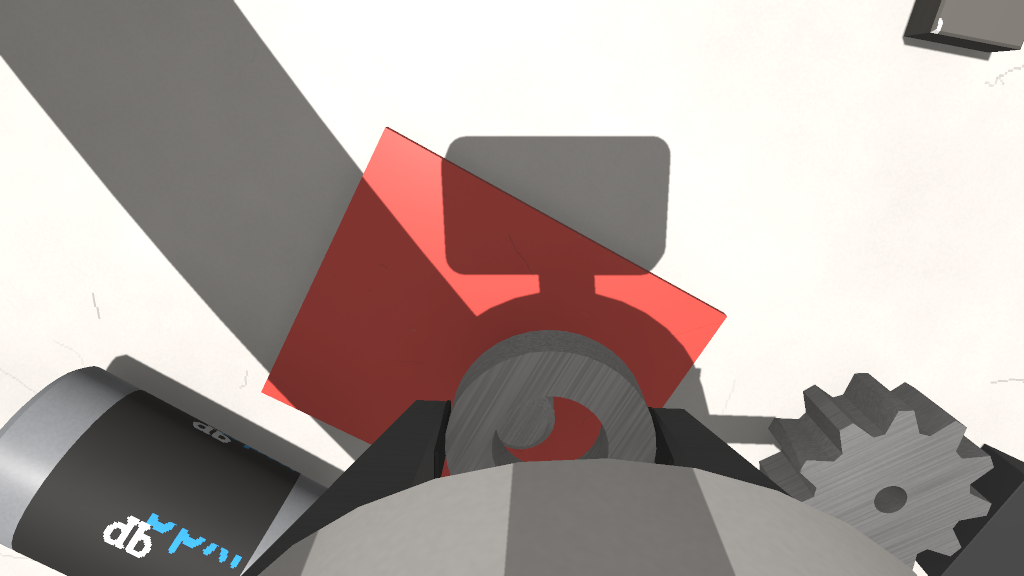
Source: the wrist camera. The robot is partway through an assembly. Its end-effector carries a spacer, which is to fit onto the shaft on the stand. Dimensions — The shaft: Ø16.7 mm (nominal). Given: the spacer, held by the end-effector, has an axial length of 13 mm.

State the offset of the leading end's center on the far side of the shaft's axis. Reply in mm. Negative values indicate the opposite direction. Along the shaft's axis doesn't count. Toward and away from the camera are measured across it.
-2
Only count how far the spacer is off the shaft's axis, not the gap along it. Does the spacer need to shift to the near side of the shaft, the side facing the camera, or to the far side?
far
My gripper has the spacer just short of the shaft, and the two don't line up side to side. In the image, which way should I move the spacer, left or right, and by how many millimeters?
Left, 7 mm
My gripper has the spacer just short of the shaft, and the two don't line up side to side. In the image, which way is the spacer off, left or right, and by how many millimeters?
Right, 7 mm
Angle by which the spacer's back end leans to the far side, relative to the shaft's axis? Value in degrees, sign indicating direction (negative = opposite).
-2
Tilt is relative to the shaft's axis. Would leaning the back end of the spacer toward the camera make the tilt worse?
Yes
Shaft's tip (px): (519, 423)
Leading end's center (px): (548, 420)
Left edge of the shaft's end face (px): (492, 423)
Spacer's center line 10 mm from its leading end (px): (549, 442)
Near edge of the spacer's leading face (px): (546, 329)
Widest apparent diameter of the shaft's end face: 54 px
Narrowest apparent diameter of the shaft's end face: 47 px
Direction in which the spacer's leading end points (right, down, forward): [0.03, -0.28, 0.96]
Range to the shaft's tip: 14.6 cm
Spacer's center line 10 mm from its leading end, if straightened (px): (549, 444)
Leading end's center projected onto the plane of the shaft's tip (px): (547, 415)
